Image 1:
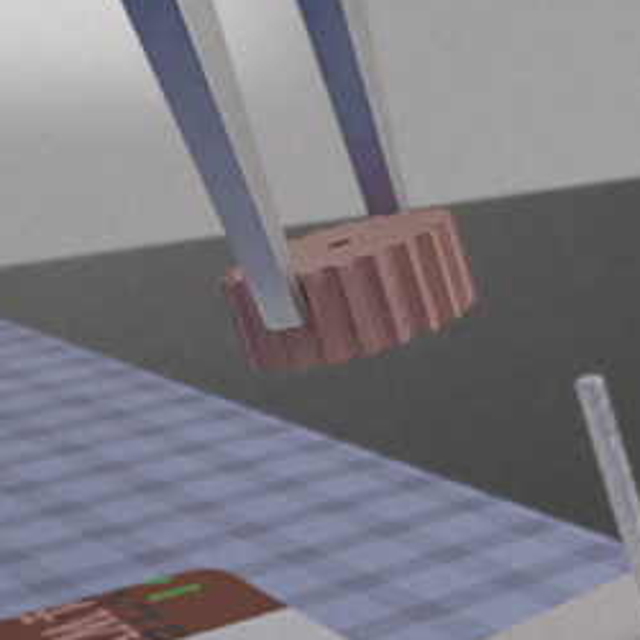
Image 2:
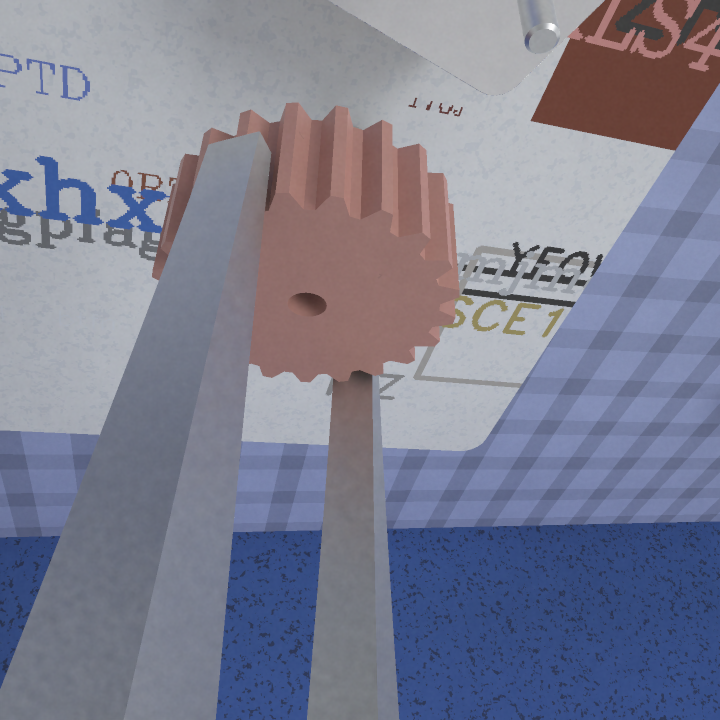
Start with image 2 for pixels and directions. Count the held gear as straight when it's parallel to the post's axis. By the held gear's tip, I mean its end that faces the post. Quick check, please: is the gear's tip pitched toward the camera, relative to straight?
No
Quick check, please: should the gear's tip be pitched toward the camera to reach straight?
Yes
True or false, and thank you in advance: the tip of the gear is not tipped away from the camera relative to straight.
False
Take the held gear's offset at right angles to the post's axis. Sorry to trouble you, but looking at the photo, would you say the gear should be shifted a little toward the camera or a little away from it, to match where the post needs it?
toward
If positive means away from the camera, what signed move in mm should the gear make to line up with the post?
-13.0 mm
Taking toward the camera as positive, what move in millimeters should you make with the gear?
13.0 mm
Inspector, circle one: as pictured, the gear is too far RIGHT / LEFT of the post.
Left
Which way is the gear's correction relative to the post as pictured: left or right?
Right
